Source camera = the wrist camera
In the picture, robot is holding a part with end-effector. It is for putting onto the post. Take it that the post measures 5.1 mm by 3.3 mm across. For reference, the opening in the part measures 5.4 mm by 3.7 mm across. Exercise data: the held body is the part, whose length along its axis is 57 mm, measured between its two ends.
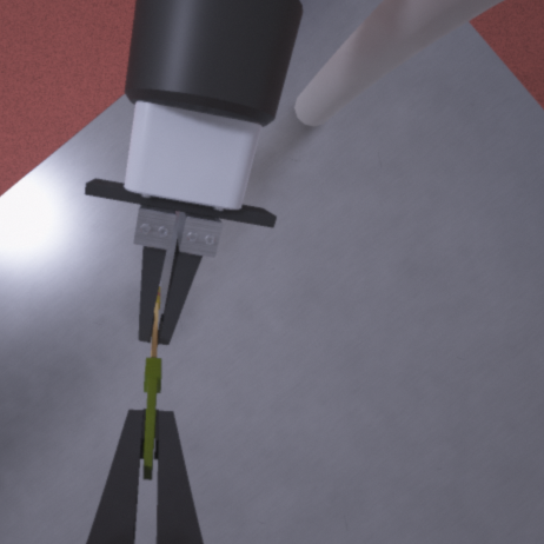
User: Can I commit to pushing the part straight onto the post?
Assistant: Yes. It's lined up and straight, so guide it straight on.
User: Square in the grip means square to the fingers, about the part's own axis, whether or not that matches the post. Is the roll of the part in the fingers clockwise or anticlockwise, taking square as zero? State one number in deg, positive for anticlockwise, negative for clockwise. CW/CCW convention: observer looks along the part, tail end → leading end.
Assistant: 0.0
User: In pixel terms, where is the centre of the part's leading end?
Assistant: [153, 365]
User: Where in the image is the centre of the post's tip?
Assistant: [153, 360]
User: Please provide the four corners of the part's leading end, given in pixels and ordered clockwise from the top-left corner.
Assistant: [145, 357], [162, 357], [161, 374], [145, 373]
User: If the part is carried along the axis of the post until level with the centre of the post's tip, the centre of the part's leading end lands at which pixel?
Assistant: [153, 360]
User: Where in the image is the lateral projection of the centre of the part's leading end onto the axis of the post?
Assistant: [153, 365]
